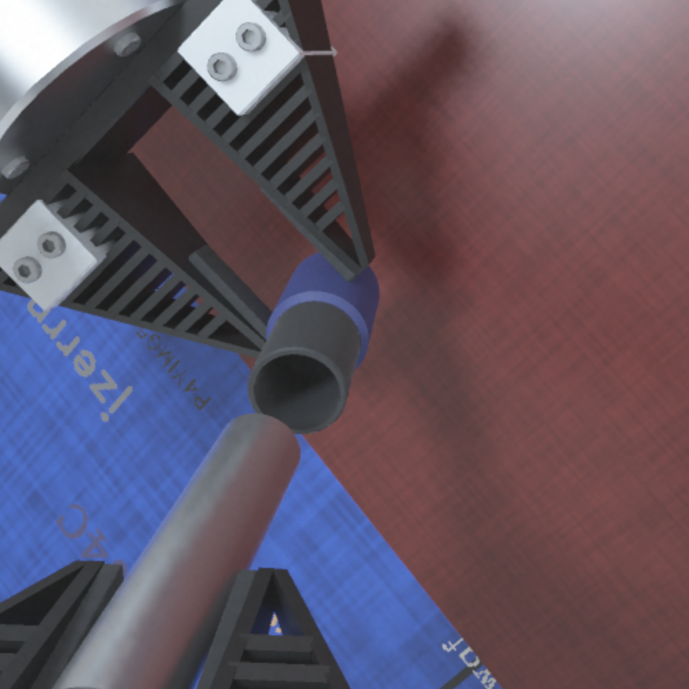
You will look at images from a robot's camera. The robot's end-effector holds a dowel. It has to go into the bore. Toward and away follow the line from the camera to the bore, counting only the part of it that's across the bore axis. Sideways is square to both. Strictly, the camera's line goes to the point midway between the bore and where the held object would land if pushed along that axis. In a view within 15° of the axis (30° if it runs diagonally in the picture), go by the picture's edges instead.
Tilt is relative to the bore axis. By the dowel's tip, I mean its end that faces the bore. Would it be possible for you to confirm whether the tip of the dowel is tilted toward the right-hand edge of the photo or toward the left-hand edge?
It is tilted toward the right-hand edge.
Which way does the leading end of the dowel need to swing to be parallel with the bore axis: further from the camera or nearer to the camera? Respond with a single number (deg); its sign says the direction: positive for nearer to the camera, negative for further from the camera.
-3
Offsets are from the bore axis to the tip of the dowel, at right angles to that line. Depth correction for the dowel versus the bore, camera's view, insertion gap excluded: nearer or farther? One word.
nearer
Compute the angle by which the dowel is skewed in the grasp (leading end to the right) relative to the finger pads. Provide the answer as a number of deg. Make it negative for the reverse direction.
+6
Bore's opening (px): [297, 392]
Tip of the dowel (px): [260, 449]
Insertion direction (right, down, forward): [-0.01, -0.30, 0.95]
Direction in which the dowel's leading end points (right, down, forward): [0.09, -0.30, 0.95]
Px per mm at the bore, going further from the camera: 4.9
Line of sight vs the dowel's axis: 41 degrees
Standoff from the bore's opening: 12.0 mm
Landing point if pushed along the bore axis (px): [277, 407]
